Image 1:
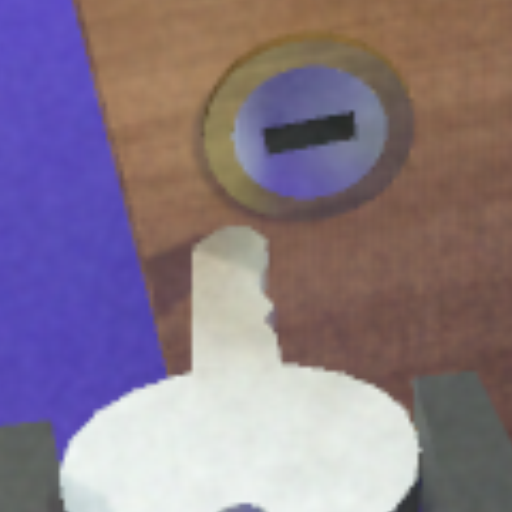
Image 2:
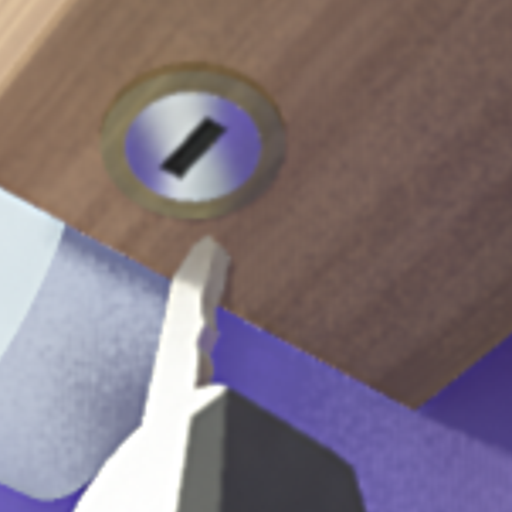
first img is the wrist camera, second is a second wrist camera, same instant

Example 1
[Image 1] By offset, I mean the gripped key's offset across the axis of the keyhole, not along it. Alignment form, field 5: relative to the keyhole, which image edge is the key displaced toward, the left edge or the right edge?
Left edge
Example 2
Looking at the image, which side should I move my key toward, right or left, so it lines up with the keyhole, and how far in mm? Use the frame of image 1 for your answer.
Right, 7.7 mm
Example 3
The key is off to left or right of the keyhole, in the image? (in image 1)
Left
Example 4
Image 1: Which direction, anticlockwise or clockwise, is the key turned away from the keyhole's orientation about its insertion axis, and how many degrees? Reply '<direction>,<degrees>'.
clockwise,5.2
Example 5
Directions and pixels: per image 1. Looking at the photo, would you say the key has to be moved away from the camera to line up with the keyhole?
No
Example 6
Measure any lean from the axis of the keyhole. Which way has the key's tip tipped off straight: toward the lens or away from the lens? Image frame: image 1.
Away from the lens, by 7.2°.
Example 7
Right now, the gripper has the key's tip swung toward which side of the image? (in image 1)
Right
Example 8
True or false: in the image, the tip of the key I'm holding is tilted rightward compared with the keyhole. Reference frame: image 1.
True
